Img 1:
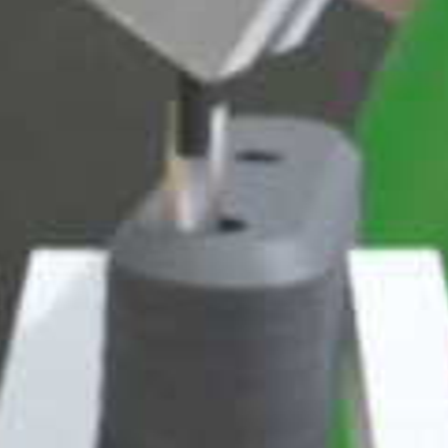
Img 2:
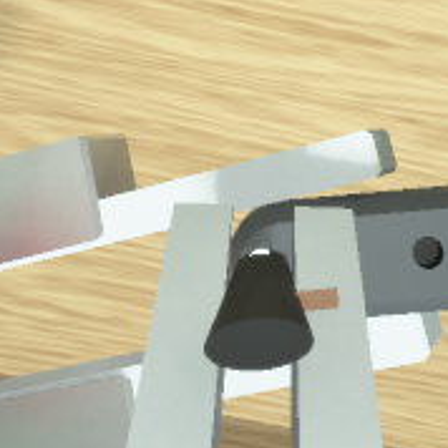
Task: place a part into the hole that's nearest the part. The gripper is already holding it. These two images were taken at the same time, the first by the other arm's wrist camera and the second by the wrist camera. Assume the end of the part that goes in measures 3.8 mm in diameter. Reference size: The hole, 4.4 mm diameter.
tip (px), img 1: [192, 226]
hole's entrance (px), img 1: [216, 224]
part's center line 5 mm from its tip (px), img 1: [196, 153]
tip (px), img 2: [261, 256]
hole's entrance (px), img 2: [274, 266]
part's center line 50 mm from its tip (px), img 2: [259, 328]
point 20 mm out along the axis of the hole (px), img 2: [271, 288]
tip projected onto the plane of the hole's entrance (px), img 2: [261, 256]
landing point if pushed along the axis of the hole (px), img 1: [192, 229]
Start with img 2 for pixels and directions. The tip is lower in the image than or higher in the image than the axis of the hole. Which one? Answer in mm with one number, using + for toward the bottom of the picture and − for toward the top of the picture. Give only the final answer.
-1.3
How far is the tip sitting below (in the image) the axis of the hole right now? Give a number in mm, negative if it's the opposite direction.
-1.3
